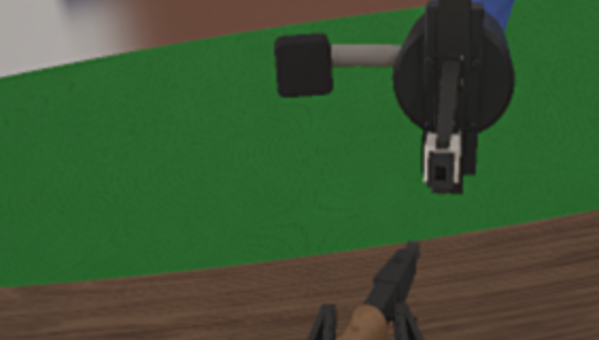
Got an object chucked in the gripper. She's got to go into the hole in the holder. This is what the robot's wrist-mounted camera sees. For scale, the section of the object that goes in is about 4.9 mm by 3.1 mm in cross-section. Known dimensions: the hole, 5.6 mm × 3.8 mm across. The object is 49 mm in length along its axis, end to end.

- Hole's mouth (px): (440,174)
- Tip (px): (414,248)
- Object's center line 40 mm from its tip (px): (362,336)
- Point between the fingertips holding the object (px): (364,311)
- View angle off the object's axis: 37 deg
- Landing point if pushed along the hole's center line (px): (429,173)
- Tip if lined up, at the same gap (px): (429,249)
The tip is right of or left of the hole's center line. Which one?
Left
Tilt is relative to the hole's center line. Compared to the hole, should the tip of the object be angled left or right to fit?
Left.
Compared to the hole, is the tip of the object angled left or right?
Right.
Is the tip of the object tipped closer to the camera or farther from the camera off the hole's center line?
Closer
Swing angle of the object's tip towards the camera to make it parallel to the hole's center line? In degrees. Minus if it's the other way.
-5
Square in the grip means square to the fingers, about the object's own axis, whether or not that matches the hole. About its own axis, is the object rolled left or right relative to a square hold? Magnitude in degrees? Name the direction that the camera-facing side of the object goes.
Hard to tell from this view: somewhere between 14 deg left and 26 deg right. I'd look again from closer, or from another side.
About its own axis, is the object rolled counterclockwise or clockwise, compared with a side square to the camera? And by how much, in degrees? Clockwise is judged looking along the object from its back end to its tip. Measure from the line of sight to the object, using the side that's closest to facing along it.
Can't tell exactly from this view: probably between 2 deg clockwise and 39 deg counterclockwise. I'd look again from closer, or from another side.
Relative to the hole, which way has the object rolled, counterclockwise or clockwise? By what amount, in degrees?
Hard to tell from this view: probably between 29 deg clockwise and 12 deg counterclockwise. I'd look again from closer, or from another side.
